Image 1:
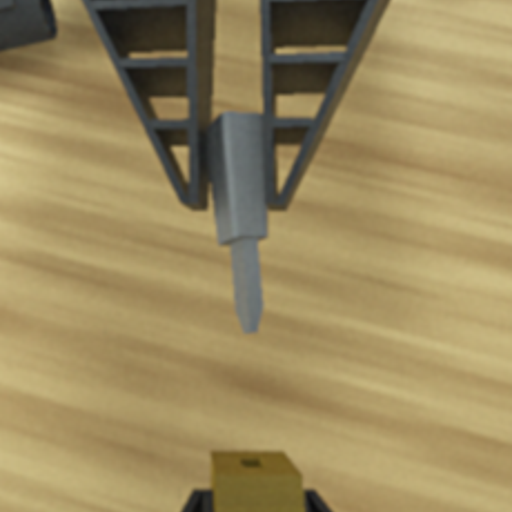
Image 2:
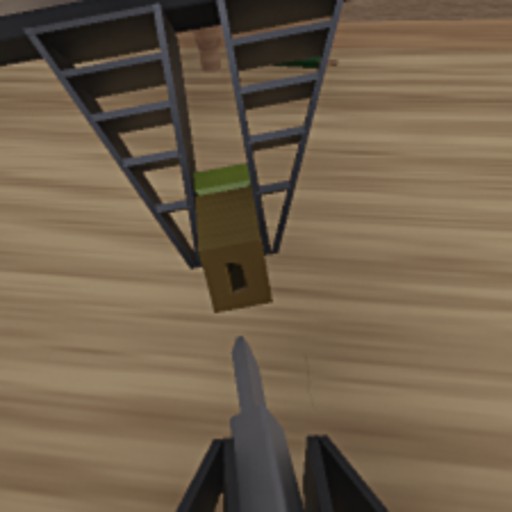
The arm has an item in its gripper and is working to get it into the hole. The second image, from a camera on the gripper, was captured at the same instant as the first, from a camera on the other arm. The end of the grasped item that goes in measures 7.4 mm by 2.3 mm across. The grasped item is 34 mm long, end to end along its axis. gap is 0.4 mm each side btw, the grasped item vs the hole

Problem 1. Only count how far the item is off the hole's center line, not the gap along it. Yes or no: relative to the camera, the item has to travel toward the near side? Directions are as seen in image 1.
No

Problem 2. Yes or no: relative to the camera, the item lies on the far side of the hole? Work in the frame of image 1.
No

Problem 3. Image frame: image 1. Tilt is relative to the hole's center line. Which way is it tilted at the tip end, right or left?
right

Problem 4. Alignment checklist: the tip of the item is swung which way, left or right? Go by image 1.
right

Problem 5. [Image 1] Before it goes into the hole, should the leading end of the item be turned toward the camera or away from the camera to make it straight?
away

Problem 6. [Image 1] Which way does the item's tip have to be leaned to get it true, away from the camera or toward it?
Away

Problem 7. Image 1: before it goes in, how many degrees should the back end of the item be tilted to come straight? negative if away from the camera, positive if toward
+3°
